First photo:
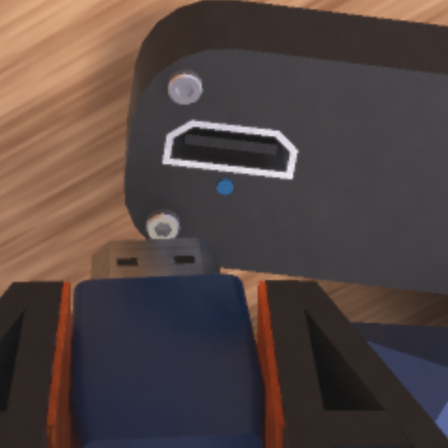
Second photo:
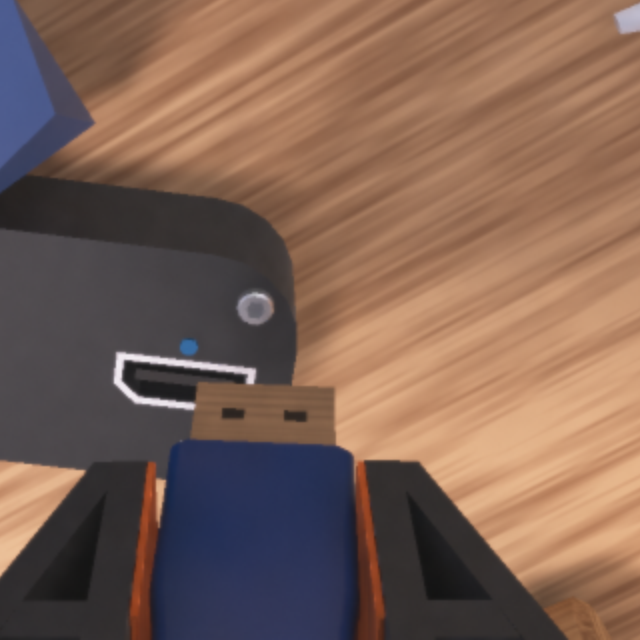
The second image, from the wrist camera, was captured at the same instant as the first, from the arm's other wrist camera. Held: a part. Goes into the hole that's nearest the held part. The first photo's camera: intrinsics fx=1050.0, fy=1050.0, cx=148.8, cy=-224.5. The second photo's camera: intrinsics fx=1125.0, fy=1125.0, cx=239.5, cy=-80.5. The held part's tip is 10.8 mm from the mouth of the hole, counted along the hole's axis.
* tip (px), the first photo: [154, 256]
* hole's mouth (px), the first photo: [231, 148]
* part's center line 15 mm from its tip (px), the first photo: [162, 348]
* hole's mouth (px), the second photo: [183, 384]
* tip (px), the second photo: [266, 399]
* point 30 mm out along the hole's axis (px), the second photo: [164, 607]
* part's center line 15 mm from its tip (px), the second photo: [259, 525]
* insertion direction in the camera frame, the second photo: [0.01, -0.26, 0.97]
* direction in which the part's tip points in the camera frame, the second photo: [0.06, -0.36, 0.93]
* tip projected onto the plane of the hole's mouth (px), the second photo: [264, 335]
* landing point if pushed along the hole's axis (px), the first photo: [154, 194]
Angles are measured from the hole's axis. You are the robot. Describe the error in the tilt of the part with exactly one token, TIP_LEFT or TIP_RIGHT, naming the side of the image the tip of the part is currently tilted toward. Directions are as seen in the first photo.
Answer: TIP_LEFT
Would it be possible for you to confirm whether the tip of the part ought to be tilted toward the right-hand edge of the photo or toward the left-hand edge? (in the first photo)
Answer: It ought to be tilted toward the right-hand edge.
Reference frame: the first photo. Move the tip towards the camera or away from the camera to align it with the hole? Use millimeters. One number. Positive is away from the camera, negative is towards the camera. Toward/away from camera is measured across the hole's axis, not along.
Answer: -5.9
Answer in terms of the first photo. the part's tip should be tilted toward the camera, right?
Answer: yes
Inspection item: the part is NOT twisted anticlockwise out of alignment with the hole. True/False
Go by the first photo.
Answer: False
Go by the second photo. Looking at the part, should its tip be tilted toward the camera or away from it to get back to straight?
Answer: away
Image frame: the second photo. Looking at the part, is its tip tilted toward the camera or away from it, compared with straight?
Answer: toward
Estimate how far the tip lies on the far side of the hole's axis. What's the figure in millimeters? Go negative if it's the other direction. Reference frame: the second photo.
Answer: -6.7
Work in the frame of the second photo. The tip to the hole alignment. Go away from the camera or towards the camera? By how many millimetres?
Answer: away, 6.7 mm
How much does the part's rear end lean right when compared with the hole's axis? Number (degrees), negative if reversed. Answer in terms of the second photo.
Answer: -3.0
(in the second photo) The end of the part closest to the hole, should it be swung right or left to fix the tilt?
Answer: It should be swung left.
